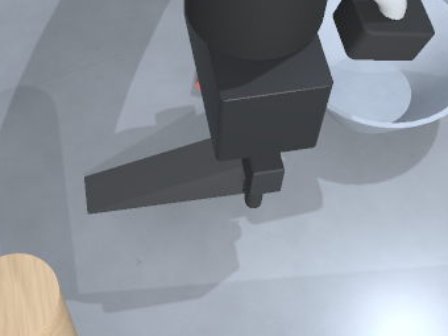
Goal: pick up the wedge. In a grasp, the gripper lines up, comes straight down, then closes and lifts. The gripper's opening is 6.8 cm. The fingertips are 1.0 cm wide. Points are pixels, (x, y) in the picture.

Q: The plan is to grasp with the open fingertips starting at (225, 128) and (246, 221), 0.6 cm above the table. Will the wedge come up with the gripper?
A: Yes.
